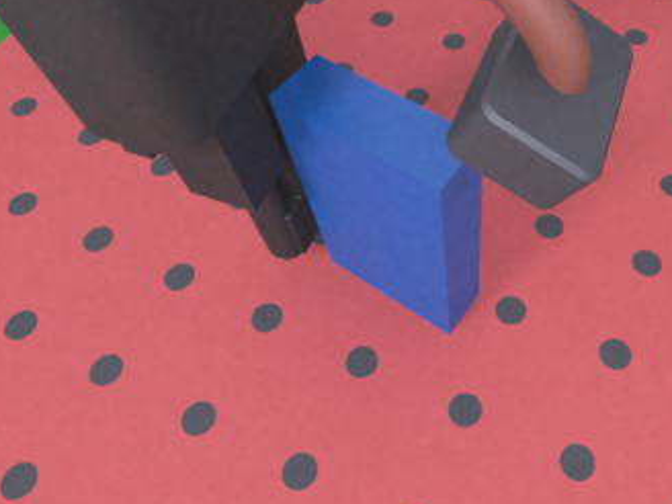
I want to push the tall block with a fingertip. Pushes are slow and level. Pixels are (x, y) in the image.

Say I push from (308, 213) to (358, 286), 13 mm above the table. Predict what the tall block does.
It slides, and turns counterclockwise by about 30° (seen from above).
